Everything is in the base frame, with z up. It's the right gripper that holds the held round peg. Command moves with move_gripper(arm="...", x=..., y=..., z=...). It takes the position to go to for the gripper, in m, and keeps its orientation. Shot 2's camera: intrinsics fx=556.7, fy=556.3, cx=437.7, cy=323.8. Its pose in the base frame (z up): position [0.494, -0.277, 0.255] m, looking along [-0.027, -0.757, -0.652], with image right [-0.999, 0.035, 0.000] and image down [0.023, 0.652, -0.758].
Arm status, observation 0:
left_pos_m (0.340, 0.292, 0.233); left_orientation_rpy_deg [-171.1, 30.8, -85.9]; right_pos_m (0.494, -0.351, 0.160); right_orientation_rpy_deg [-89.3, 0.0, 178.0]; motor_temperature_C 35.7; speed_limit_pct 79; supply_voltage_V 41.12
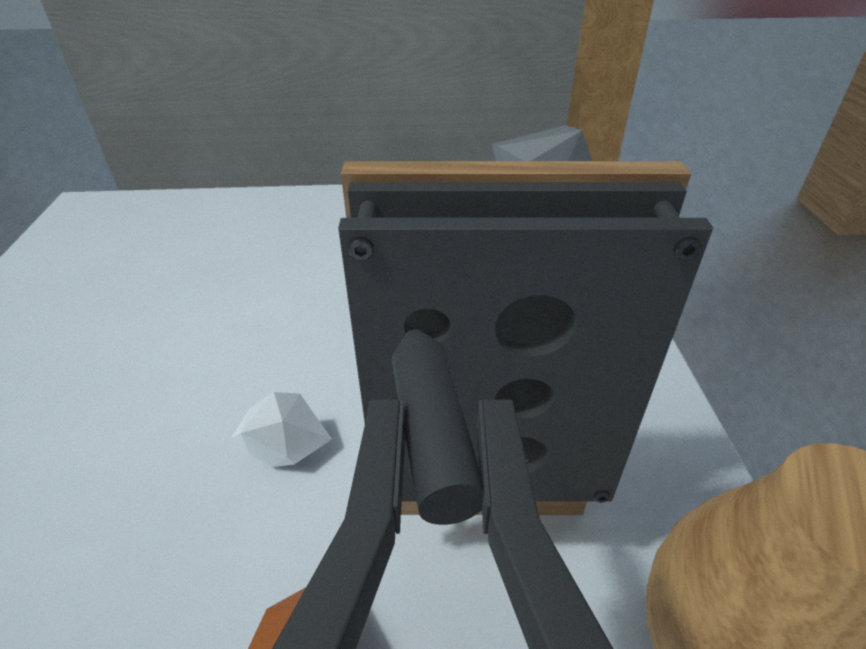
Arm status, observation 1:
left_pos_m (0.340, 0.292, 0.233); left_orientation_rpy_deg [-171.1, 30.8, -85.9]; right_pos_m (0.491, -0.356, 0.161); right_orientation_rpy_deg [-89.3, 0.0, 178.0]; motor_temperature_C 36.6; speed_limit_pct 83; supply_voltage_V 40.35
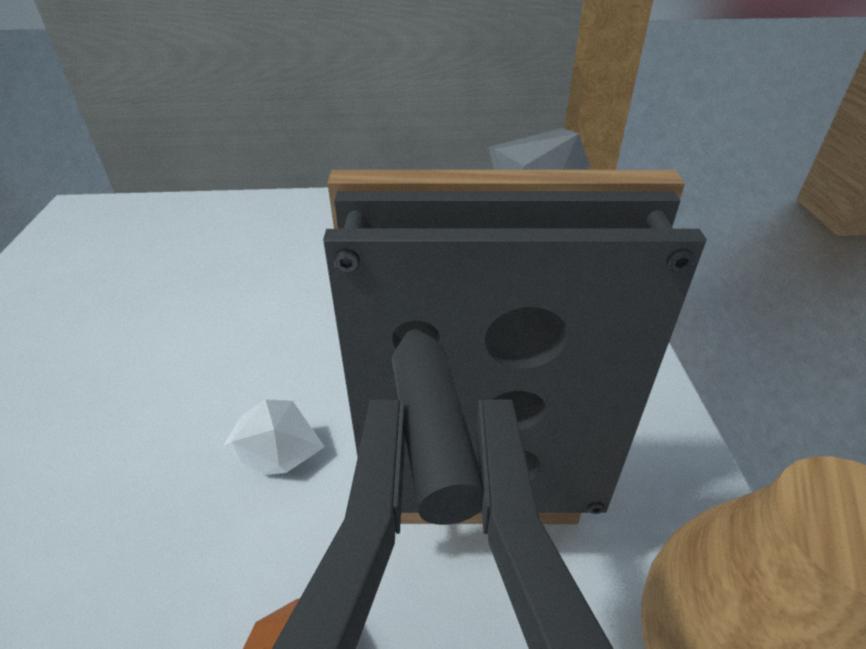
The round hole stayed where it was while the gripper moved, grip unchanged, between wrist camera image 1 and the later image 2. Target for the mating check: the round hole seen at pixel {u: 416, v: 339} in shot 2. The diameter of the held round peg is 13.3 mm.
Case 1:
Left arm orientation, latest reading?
[-171.1, 30.8, -85.9]
